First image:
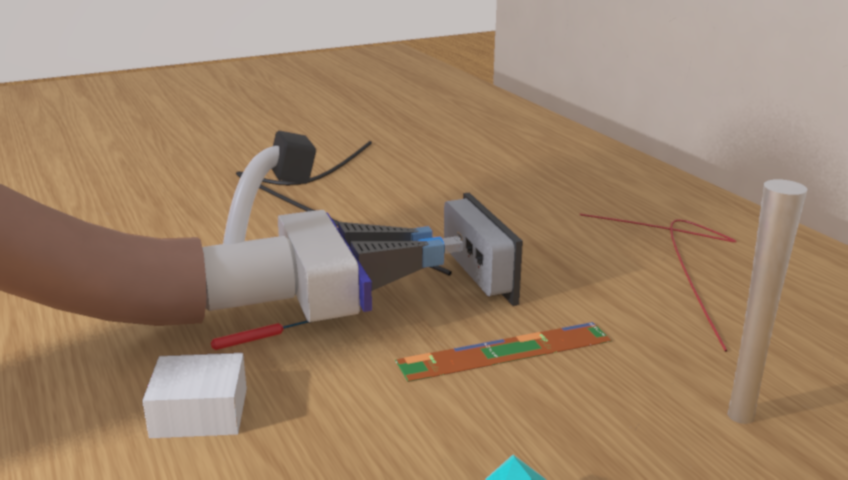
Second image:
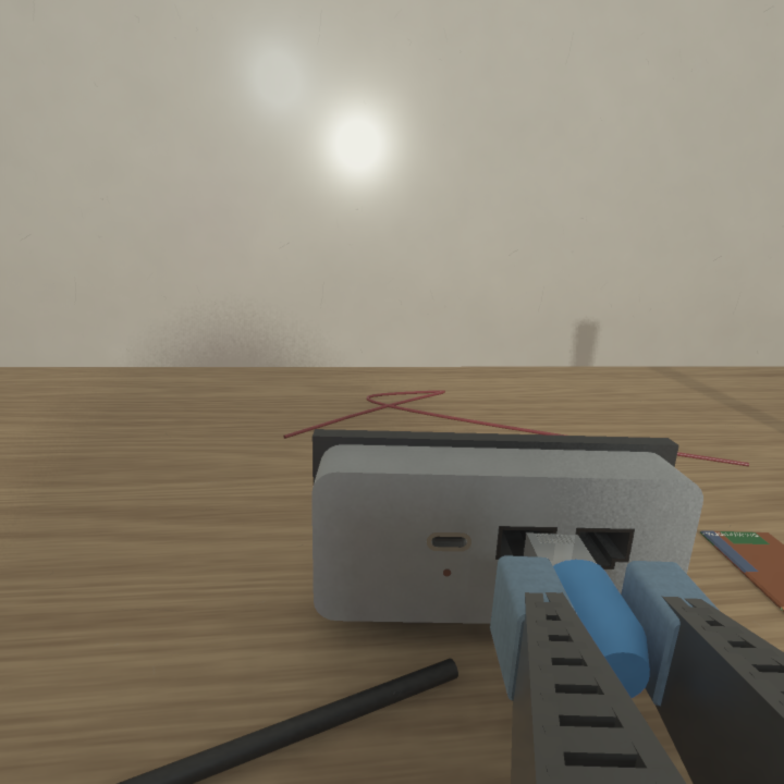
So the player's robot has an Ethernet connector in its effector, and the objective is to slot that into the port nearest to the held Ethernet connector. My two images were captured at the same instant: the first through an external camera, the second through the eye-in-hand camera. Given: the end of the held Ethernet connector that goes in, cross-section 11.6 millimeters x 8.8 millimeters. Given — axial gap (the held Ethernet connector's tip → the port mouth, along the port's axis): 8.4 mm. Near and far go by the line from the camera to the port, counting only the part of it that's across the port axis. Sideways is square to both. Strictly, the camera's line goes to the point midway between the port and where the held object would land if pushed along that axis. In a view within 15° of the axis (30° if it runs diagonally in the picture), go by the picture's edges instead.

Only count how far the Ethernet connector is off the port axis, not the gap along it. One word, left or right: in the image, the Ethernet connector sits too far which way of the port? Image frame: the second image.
right

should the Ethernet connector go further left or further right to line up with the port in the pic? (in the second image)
further left

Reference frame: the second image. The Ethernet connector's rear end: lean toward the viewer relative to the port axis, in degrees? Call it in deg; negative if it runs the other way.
0

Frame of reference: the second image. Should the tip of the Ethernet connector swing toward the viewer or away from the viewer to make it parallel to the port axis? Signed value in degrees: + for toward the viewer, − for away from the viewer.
0

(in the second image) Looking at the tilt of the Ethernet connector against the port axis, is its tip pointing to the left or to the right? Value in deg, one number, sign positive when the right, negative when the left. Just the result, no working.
0

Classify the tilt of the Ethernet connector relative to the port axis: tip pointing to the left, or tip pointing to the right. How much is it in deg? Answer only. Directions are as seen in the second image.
0 degrees

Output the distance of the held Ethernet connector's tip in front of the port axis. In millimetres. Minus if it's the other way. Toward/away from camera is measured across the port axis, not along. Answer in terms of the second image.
2.9

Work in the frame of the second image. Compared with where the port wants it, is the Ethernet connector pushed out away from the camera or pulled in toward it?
Pulled in

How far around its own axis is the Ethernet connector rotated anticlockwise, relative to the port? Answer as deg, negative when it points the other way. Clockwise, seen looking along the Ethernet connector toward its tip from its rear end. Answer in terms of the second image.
-1
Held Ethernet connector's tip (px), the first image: (460, 243)
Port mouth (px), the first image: (469, 246)
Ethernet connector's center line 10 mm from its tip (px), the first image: (448, 245)
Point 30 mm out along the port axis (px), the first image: (432, 251)
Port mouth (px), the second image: (526, 543)
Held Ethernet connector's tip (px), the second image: (550, 546)
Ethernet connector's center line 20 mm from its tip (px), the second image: (581, 605)
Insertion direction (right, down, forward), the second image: [-0.01, -0.29, 0.96]
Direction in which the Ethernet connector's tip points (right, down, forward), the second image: [0.00, -0.28, 0.96]
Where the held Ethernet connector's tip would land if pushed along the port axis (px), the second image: (539, 526)
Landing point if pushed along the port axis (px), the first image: (470, 241)
